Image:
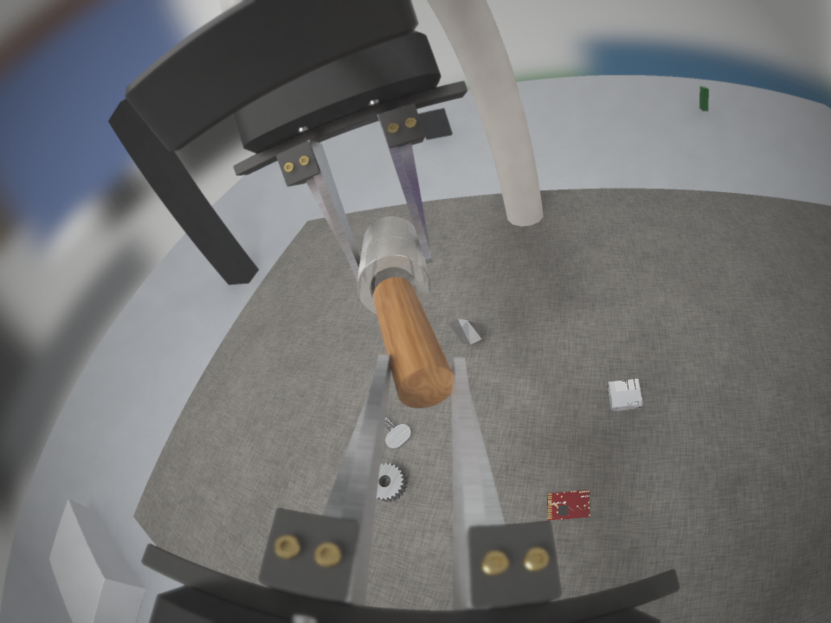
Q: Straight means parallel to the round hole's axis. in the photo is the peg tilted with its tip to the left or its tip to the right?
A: left

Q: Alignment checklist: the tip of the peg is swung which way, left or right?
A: left

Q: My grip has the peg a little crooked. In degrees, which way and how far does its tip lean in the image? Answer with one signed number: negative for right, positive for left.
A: 8.8°

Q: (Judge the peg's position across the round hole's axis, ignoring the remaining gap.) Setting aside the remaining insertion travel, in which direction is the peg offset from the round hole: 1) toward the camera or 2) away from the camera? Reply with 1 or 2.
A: 2
